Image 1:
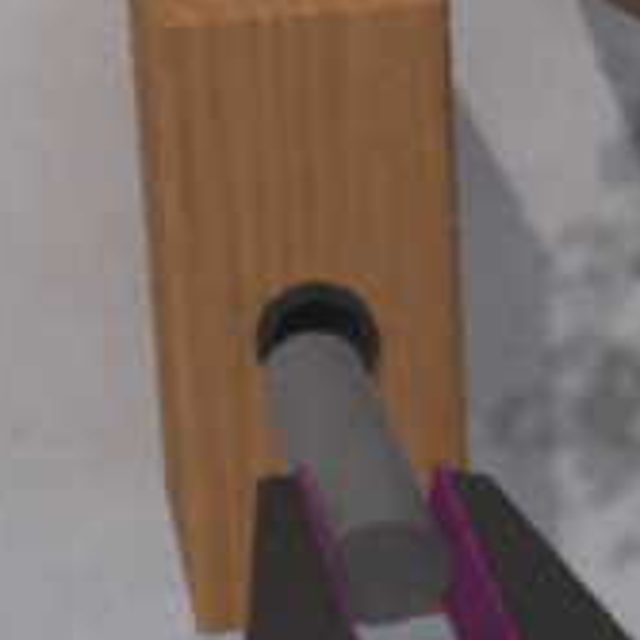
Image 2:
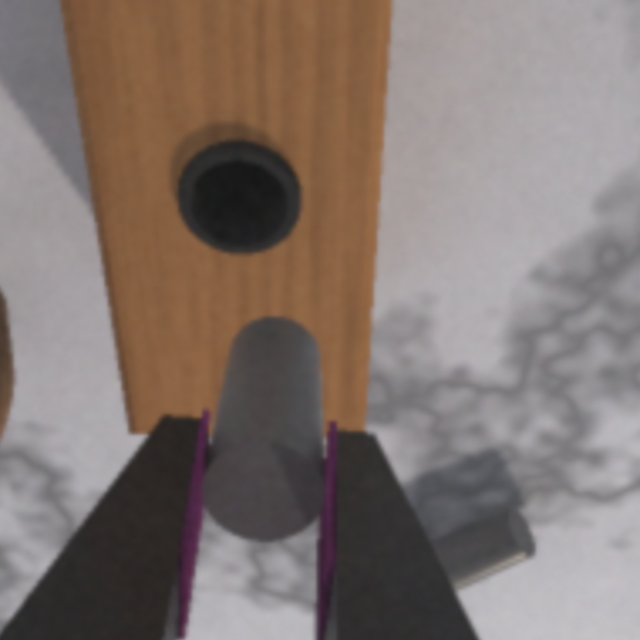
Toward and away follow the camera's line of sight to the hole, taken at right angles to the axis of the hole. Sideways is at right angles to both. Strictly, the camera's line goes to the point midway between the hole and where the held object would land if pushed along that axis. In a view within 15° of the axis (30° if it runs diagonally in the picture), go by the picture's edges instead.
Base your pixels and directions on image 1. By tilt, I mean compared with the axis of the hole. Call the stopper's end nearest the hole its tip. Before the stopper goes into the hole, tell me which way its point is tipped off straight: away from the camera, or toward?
Toward

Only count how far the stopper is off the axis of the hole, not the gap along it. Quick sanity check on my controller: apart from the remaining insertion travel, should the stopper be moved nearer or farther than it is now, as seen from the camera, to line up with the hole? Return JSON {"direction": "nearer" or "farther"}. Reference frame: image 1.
{"direction": "farther"}

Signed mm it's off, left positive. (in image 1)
2.1 mm
